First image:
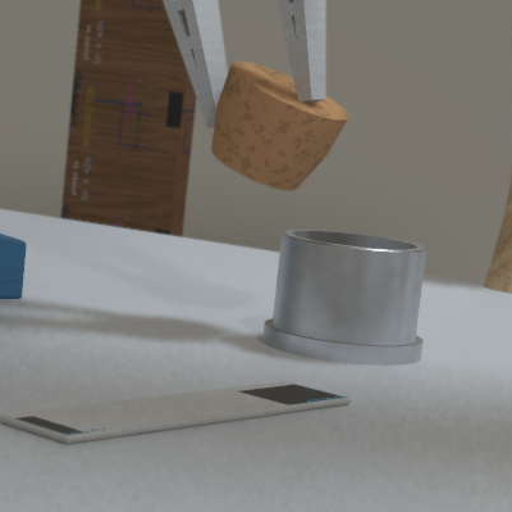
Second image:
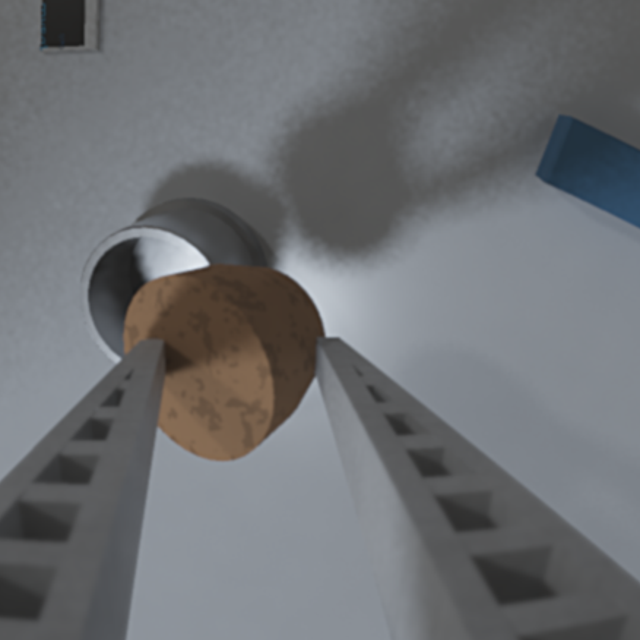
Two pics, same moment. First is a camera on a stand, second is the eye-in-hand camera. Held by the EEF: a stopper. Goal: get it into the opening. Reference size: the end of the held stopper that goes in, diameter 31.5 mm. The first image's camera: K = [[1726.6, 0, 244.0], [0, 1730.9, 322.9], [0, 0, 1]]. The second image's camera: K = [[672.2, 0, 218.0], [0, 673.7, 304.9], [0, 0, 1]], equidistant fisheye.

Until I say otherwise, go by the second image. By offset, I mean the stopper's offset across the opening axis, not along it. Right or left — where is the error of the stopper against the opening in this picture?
Right
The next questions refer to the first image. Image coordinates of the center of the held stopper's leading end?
(254, 168)
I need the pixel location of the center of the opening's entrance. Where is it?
(354, 239)
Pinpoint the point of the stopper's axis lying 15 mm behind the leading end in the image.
(278, 116)
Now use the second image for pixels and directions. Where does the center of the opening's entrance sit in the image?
(149, 306)
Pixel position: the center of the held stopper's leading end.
(270, 330)
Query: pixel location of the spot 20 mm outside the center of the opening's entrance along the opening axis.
(109, 336)
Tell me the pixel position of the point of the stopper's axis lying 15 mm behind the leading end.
(221, 356)
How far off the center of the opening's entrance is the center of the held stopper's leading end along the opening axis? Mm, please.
14 mm
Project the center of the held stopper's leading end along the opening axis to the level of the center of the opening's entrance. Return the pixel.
(287, 307)
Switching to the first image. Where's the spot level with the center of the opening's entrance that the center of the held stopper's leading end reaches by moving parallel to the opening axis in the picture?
(249, 222)
